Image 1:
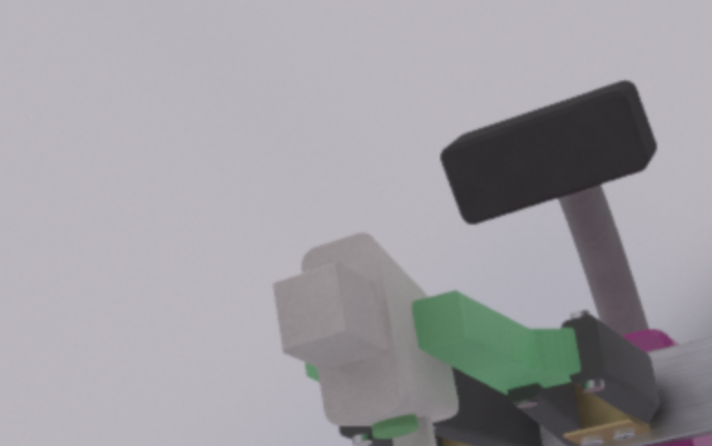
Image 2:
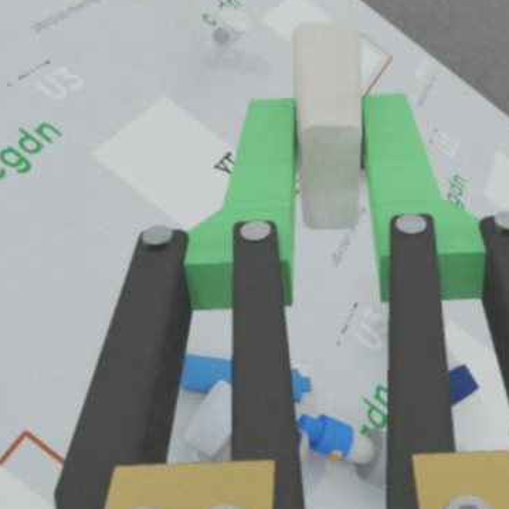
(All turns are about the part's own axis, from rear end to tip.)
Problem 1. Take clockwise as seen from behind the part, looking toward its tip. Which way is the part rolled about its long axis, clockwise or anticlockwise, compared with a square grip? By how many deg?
3° clockwise
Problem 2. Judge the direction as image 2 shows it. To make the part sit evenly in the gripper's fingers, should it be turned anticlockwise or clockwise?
Anticlockwise
